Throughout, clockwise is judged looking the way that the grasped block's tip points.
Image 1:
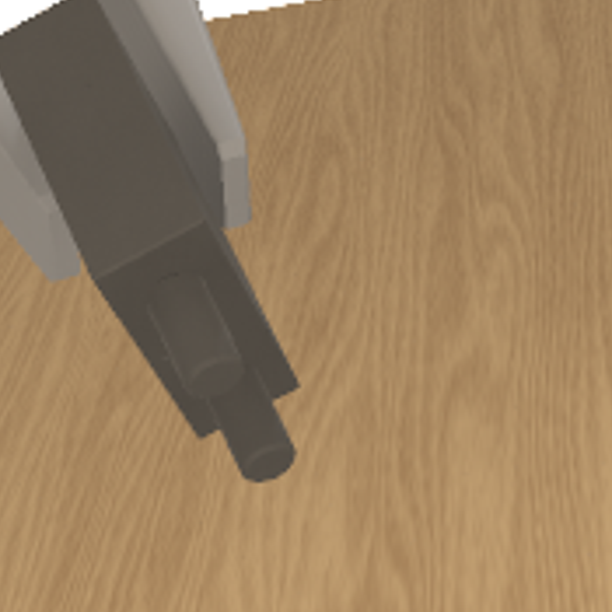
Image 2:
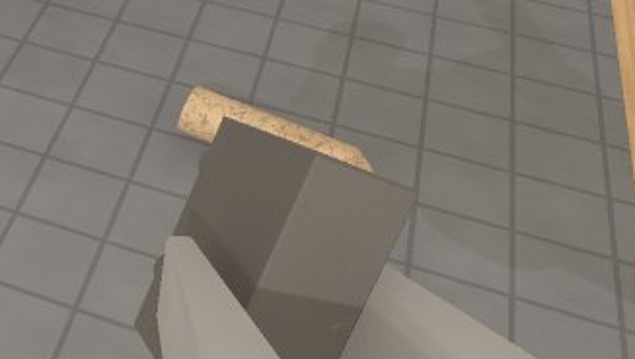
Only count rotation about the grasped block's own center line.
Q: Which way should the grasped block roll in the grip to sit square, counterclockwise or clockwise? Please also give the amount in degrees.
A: 19° counterclockwise

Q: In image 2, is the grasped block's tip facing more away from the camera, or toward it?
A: away
